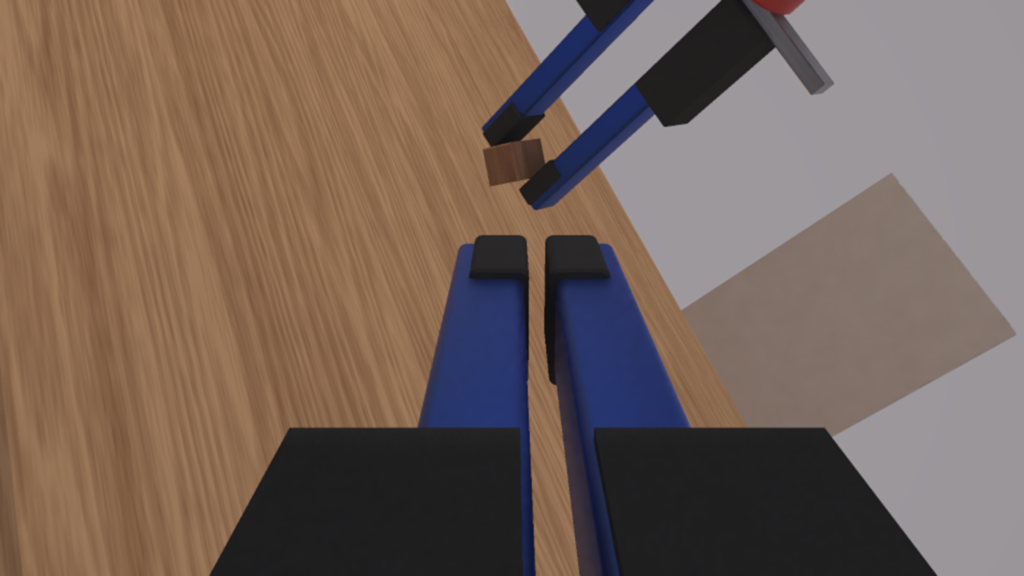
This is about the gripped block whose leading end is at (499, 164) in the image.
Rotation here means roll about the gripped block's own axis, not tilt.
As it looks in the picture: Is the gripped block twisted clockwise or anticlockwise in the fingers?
clockwise
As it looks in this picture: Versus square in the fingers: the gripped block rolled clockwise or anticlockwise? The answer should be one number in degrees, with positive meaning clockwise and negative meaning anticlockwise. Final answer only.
27
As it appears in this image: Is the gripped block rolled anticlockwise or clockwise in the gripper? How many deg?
clockwise, 27 degrees
